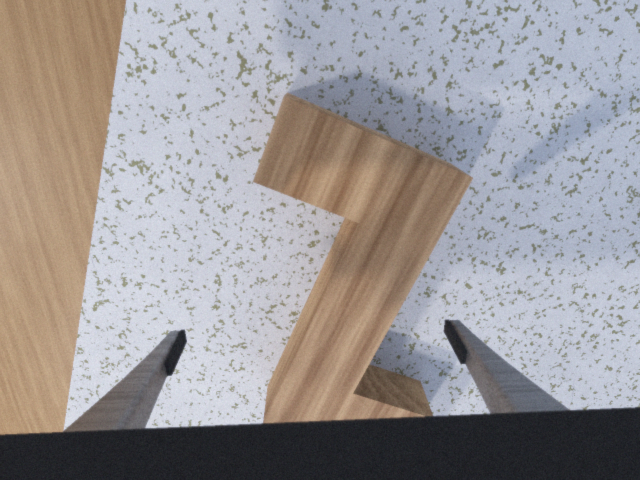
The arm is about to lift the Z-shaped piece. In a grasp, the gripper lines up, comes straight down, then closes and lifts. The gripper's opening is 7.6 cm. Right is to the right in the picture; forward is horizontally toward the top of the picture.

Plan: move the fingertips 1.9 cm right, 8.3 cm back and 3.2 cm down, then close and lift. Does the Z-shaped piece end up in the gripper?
No.
